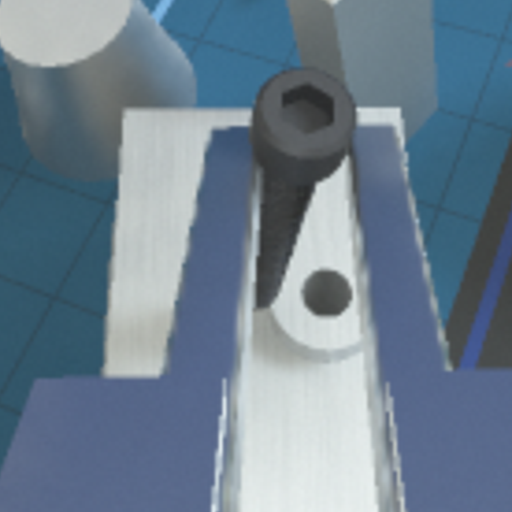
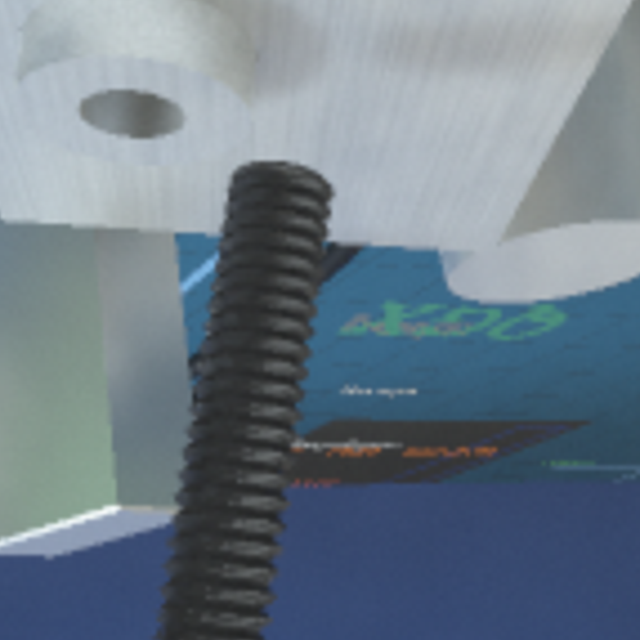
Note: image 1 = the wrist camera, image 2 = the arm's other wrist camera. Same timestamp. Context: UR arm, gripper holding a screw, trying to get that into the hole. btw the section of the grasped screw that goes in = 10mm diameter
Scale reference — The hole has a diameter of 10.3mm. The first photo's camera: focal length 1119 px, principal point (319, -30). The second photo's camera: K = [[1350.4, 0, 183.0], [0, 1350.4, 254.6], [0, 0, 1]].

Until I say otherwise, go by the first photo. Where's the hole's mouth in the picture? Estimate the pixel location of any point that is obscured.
(326, 293)

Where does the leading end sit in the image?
(254, 287)

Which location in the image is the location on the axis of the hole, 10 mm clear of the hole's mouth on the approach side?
(330, 272)

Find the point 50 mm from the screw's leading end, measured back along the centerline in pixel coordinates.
(290, 164)

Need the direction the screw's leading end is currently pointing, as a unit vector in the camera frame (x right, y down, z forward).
[-0.16, 0.61, 0.78]

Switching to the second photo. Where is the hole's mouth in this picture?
(132, 114)

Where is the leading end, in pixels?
(282, 182)

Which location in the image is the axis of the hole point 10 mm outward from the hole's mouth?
(122, 211)

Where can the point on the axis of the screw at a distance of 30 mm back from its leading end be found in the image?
(232, 500)

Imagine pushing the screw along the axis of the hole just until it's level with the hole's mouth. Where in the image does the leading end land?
(286, 118)

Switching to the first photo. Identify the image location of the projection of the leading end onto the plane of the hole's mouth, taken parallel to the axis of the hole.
(253, 300)

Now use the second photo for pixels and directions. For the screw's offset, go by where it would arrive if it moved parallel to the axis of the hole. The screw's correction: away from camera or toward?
Away from the camera.

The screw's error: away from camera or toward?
Toward the camera.

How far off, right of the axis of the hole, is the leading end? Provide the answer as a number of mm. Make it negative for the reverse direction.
+14.6

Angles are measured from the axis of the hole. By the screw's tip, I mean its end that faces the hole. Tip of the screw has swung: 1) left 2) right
2

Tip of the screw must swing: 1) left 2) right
1
